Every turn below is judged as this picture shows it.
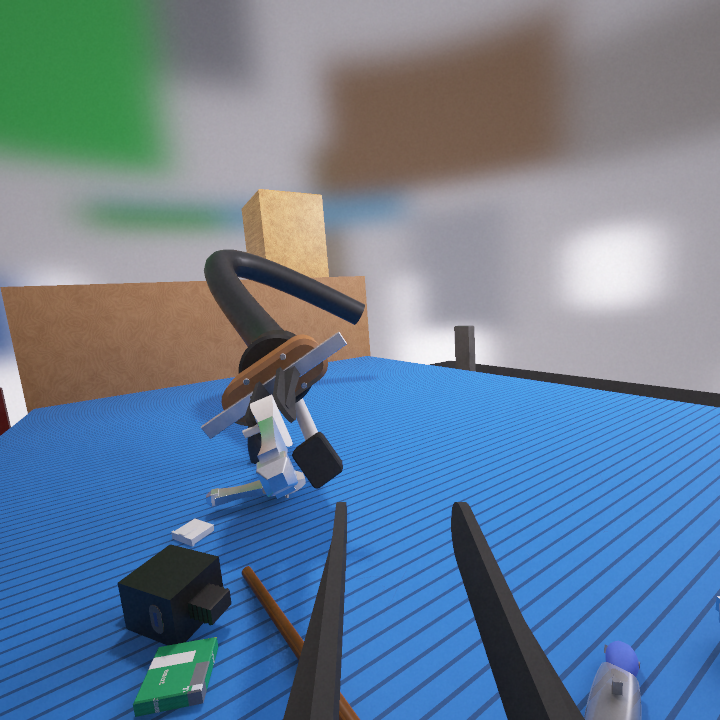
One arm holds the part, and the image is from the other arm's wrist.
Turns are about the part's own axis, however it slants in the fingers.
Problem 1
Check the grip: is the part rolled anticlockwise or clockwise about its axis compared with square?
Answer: Clockwise
